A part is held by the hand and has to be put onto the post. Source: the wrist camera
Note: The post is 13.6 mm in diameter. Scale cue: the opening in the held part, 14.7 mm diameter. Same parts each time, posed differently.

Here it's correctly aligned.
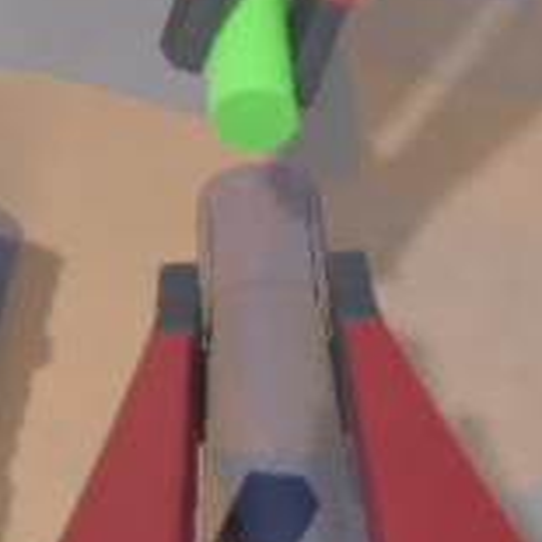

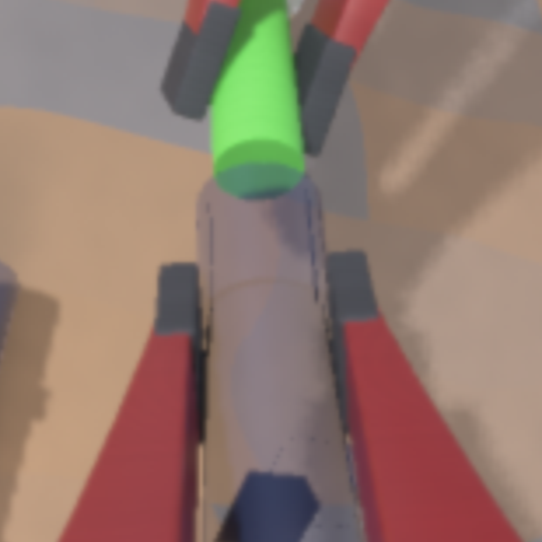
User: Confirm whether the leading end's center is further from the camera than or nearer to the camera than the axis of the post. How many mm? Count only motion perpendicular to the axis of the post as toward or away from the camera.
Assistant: 2 mm further

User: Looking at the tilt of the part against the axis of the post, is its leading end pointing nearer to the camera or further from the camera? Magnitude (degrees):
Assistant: 0.0°

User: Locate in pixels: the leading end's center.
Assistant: (258, 203)

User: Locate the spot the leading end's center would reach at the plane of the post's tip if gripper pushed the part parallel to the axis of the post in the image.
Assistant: (256, 178)

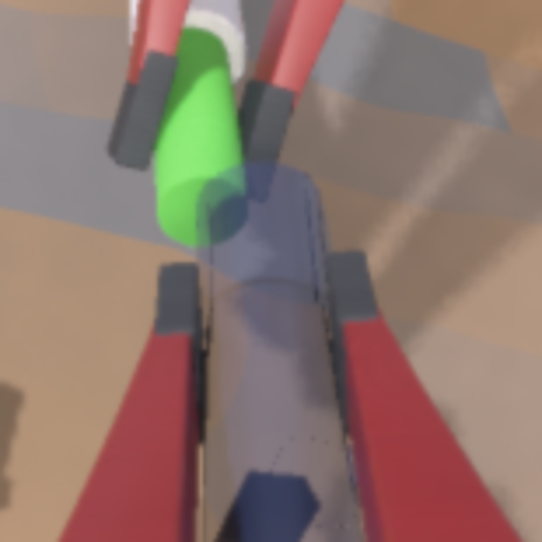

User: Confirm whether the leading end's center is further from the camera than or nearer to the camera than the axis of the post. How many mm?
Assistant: 2 mm nearer

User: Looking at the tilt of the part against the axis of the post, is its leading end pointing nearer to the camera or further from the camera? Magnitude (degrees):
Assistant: 8.3° nearer

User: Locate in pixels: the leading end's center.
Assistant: (258, 203)

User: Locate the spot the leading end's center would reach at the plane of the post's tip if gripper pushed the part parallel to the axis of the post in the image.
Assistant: (257, 193)

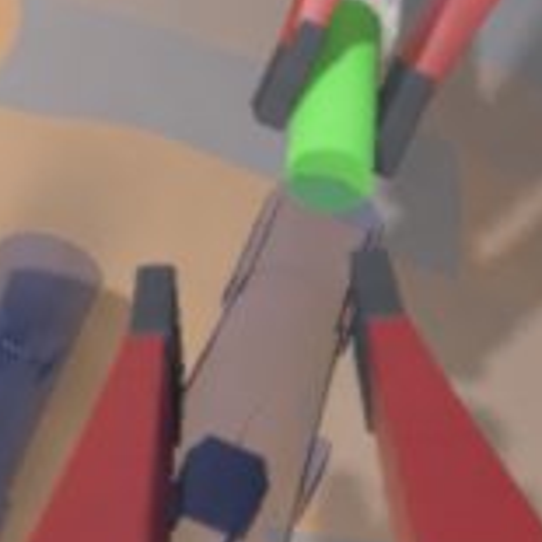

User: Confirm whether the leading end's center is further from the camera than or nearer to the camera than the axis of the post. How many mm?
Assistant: 2 mm nearer

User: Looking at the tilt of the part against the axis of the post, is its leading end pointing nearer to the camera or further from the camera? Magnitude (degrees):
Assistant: 4.9° further

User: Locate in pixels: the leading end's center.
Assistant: (322, 224)

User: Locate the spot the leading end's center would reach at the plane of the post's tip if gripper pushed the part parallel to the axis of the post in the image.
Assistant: (328, 169)

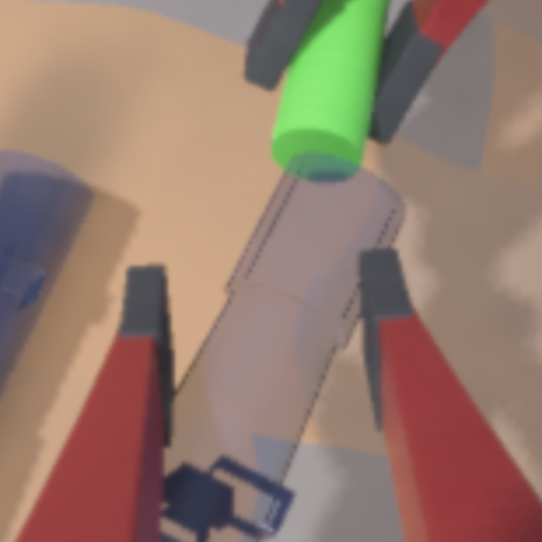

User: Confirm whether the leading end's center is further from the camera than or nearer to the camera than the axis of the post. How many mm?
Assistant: 1 mm nearer

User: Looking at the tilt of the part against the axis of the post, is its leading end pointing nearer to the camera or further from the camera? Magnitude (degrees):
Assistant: 10.0° nearer

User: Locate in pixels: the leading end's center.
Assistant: (347, 188)

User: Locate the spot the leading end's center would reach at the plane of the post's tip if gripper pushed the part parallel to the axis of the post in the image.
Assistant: (352, 159)

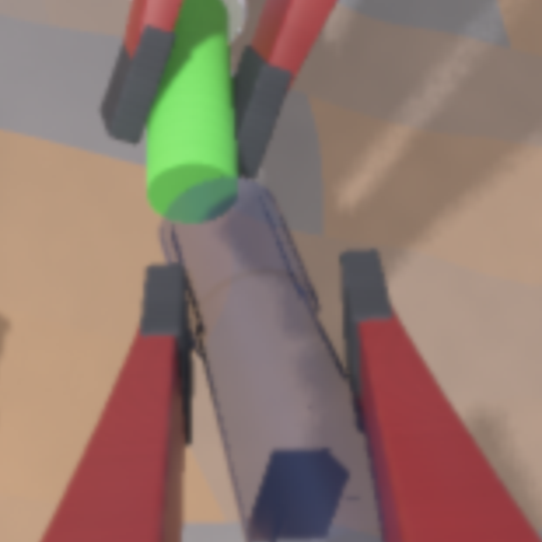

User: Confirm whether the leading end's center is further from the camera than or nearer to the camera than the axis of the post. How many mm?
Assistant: 2 mm further

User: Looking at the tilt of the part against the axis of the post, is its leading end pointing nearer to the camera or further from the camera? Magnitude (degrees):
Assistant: 10.5° further

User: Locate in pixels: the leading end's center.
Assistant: (219, 226)

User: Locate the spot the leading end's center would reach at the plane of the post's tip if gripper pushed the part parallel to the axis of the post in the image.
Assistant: (218, 200)

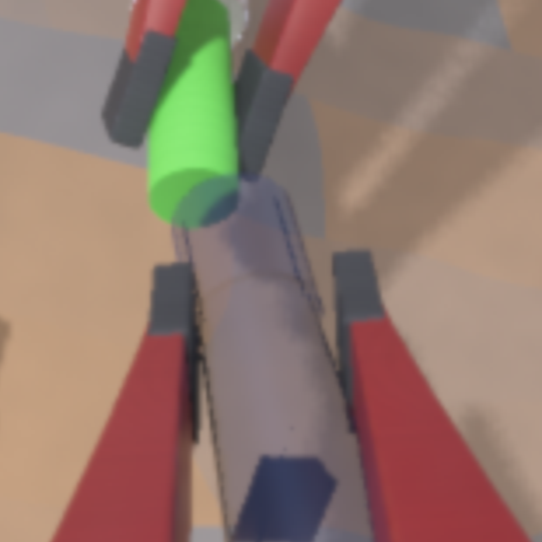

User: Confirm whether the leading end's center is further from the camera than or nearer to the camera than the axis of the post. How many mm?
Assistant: 1 mm further

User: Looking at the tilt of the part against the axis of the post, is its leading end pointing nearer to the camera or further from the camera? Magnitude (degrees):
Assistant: 8.1° further

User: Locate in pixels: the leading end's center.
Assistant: (232, 220)

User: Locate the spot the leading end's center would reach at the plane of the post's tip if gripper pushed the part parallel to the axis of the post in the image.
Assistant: (231, 199)

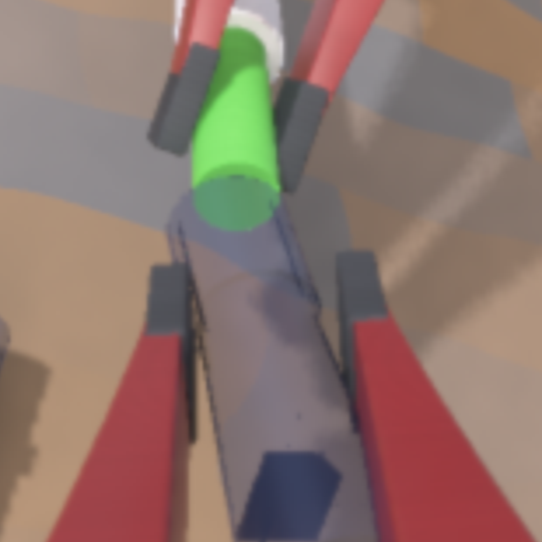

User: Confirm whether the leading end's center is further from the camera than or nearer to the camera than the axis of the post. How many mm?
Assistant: 5 mm nearer

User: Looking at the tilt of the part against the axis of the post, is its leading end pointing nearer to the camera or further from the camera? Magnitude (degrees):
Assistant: 0.0°

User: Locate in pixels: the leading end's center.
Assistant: (227, 224)

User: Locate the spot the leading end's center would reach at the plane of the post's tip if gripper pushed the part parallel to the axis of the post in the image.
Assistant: (225, 174)
